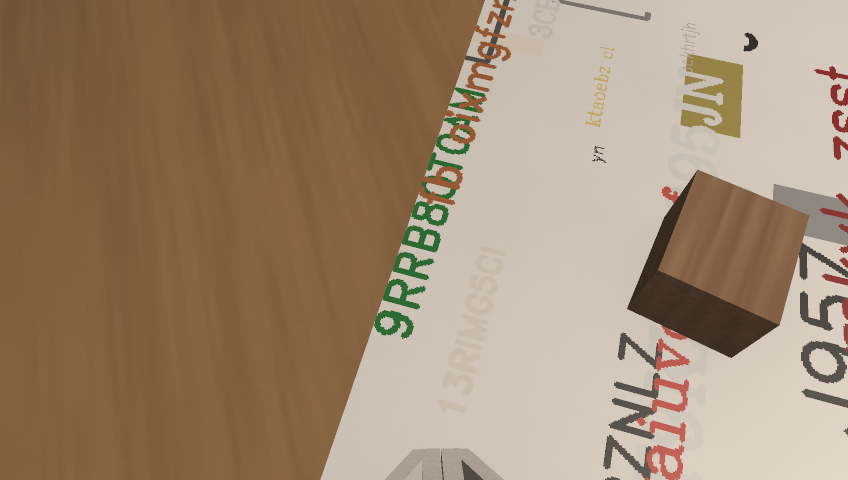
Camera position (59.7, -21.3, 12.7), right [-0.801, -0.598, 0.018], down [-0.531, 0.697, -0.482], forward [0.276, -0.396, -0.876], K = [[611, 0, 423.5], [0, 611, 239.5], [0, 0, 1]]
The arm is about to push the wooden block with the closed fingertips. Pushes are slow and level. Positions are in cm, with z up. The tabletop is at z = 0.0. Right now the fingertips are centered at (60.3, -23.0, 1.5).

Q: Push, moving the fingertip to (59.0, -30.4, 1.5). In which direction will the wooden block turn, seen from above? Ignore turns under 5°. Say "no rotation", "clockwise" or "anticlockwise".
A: clockwise
